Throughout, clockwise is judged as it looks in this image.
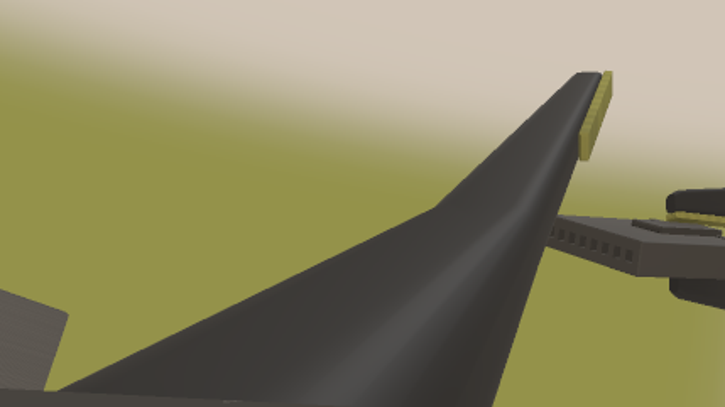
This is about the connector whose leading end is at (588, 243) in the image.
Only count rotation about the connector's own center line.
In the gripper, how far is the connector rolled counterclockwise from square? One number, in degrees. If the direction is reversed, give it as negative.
-19
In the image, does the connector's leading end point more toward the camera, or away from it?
Toward
